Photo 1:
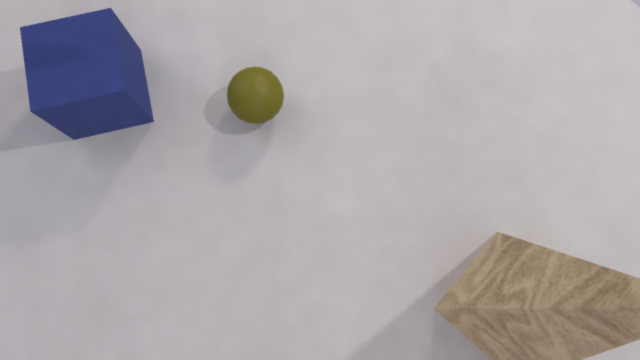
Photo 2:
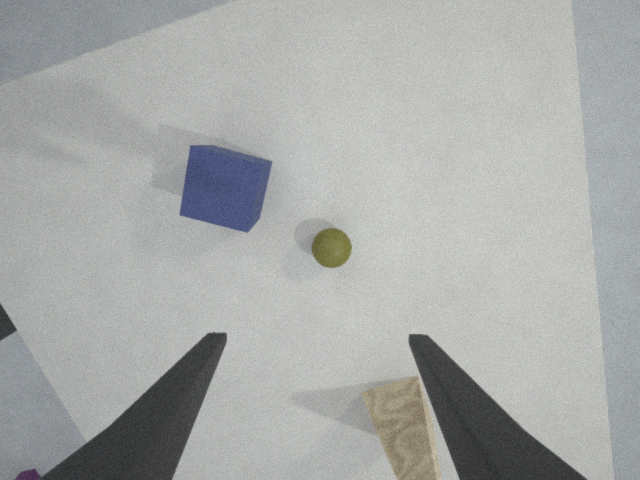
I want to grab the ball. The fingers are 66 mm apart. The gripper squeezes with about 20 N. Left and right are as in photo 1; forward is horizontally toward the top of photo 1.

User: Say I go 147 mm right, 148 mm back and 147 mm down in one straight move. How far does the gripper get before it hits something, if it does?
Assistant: About 200 mm
